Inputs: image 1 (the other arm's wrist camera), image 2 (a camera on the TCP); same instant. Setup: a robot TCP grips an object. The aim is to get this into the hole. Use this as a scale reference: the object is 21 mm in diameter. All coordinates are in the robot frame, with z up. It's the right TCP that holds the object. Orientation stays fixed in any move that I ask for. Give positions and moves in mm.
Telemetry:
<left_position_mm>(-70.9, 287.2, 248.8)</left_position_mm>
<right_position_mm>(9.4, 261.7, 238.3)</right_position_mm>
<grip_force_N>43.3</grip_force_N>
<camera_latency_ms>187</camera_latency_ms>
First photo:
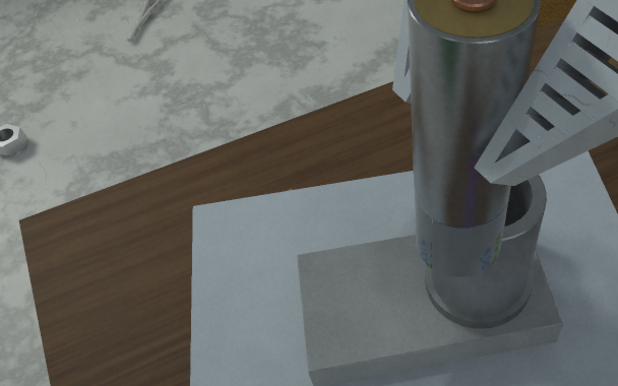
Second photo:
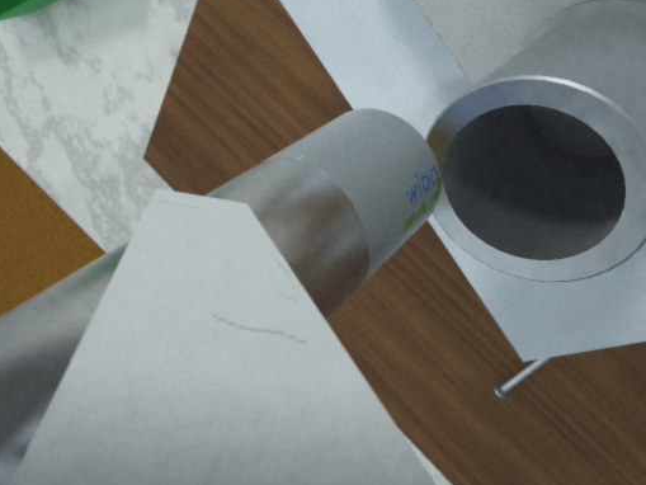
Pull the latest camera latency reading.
187 ms
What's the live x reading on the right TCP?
9.4 mm
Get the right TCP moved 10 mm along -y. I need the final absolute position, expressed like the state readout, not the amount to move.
(9.4, 251.7, 238.3)
